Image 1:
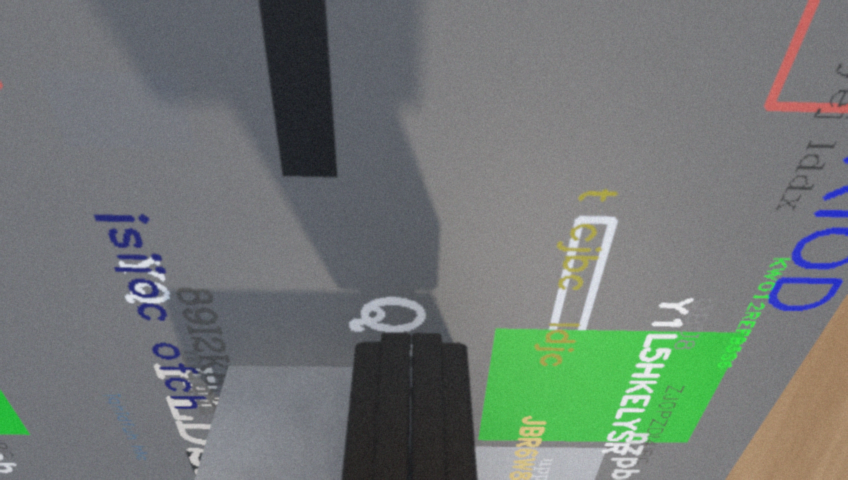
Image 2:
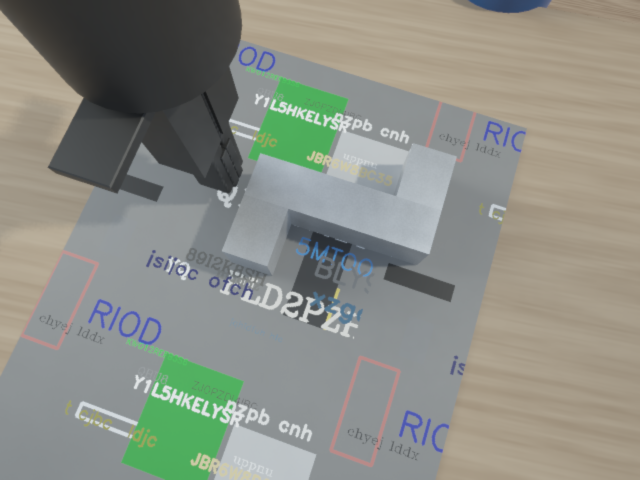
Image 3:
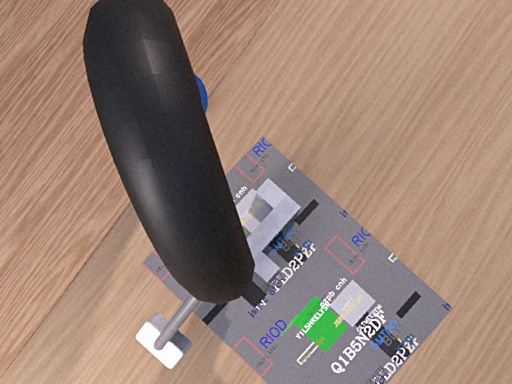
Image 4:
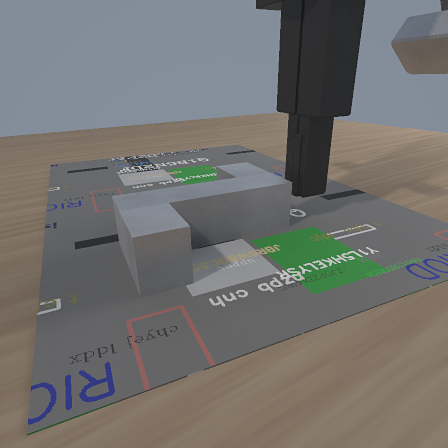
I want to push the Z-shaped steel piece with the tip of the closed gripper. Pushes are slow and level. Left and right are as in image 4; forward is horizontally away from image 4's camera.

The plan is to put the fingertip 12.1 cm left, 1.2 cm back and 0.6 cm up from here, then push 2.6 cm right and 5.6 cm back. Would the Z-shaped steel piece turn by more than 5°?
Yes.
